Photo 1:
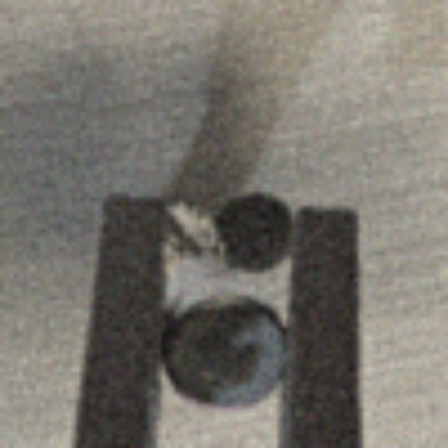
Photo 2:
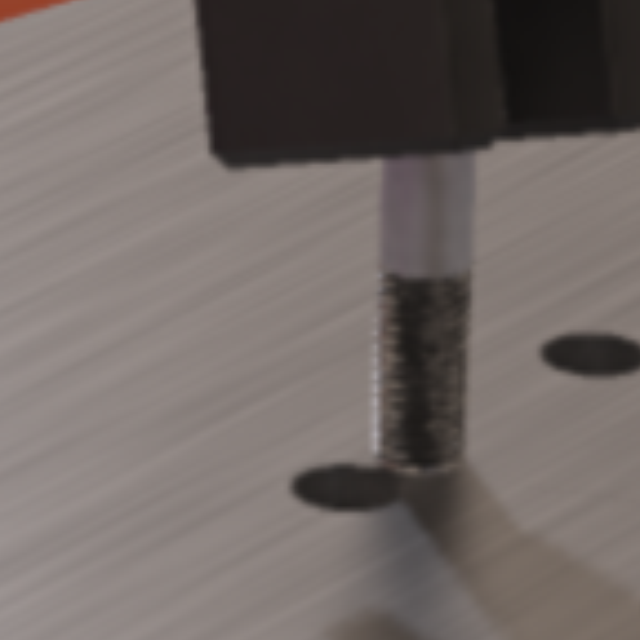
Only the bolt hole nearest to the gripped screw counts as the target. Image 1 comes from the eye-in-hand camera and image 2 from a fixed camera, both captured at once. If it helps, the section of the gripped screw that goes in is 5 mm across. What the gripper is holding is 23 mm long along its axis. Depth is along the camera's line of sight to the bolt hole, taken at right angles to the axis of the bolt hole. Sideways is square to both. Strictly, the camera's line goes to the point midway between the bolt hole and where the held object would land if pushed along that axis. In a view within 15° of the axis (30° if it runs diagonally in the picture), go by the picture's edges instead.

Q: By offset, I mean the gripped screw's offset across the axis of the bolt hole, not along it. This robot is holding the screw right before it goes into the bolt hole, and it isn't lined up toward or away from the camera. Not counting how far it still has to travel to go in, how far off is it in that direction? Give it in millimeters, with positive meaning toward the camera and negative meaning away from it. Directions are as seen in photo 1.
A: +1.9 mm
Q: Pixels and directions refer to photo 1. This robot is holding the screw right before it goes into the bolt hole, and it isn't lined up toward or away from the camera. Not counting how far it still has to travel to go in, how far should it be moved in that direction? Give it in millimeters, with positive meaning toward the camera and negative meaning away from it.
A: -1.9 mm
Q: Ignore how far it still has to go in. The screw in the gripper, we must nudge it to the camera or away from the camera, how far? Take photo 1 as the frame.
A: Away from the camera, 1.9 mm.
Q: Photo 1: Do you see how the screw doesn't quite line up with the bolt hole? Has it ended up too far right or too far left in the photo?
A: It's ended up too far left.
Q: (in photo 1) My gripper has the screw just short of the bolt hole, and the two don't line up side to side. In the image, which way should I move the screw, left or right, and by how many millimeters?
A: Right, 4.9 mm
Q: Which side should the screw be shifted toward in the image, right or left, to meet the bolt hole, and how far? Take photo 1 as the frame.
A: Right, 4.9 mm
